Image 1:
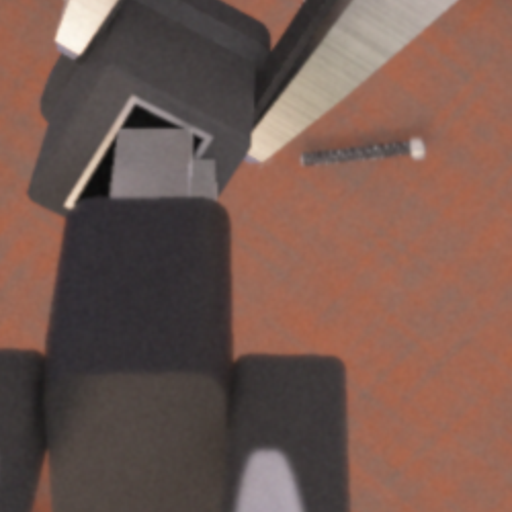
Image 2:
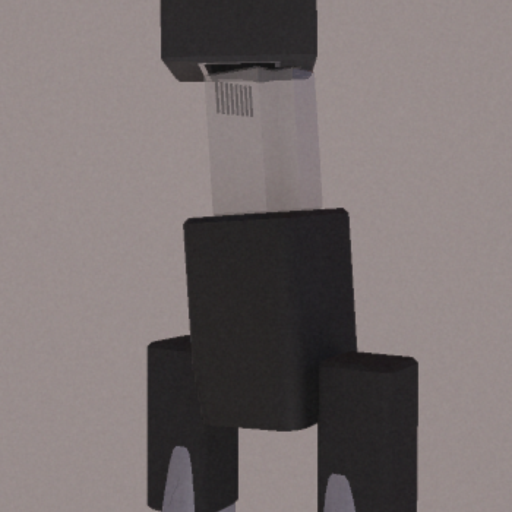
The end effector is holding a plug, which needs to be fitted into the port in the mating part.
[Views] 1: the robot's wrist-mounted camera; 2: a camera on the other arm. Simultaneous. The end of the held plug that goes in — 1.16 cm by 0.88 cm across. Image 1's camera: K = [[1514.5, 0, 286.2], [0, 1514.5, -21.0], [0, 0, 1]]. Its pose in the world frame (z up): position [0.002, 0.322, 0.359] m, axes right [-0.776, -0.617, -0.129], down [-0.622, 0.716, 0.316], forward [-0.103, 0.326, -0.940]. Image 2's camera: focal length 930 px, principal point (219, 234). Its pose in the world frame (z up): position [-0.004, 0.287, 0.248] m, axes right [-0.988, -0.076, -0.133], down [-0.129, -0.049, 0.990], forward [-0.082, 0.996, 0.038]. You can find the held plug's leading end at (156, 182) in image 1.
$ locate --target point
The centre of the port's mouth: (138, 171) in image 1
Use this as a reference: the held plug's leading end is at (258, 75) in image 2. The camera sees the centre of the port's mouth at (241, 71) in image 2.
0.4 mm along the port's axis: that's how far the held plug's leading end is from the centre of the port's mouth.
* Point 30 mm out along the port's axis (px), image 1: (100, 373)
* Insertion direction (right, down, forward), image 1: [0.00, -0.39, 0.92]
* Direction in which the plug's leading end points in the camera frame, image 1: [-0.04, -0.41, 0.91]
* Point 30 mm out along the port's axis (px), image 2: (244, 345)
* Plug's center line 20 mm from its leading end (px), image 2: (270, 258)
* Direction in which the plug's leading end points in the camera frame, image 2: [-0.06, -1.00, -0.02]
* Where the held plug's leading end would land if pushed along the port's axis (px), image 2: (258, 70)
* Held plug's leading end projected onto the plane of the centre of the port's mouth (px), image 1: (156, 179)

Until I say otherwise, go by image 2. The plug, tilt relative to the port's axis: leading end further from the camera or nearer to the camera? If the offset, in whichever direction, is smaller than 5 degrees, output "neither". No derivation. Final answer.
neither

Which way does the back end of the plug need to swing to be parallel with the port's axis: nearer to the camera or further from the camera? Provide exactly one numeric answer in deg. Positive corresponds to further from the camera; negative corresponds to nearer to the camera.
0

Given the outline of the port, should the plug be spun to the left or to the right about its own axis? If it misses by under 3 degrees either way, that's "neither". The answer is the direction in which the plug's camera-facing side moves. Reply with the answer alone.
Right

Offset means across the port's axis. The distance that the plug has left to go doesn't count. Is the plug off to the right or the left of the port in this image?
The right

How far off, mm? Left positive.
-1.9 mm

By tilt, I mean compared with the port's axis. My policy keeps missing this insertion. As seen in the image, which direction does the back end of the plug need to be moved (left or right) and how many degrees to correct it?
Left, 3 degrees

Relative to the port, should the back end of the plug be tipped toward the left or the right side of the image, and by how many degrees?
Toward the left side, 3 degrees

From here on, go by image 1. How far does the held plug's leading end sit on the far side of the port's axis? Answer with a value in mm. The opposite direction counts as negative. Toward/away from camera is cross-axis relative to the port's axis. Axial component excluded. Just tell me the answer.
0.6

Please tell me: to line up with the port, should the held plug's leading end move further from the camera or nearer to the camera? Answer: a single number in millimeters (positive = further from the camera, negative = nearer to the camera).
-0.6

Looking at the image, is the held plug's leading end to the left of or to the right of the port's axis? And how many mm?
1.8 mm right

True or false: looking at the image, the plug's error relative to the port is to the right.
True
